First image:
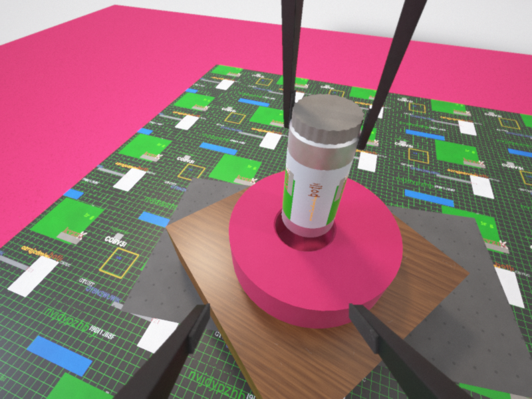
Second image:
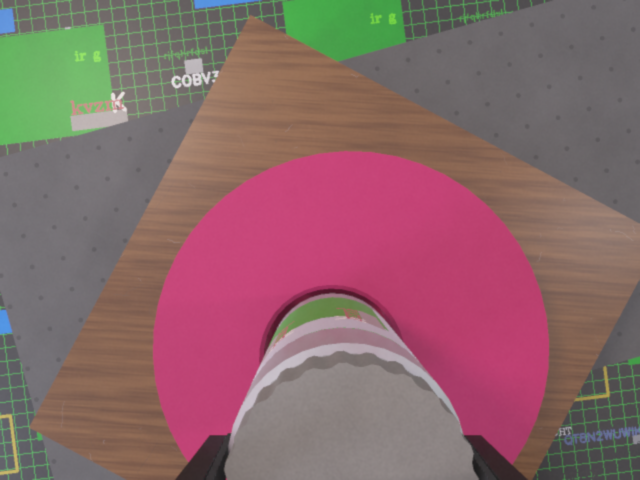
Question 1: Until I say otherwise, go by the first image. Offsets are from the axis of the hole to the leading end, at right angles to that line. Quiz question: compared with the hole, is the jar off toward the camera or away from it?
Away from it
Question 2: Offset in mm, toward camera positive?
-3.7 mm
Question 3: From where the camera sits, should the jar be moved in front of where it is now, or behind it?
in front
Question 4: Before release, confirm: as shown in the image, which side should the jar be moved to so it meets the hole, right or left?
Left
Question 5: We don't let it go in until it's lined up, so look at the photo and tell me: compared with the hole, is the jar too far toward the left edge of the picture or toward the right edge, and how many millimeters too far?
Toward the right edge, 1.0 mm
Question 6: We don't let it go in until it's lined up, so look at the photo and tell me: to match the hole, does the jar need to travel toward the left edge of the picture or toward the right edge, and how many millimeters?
Toward the left edge, 1.0 mm
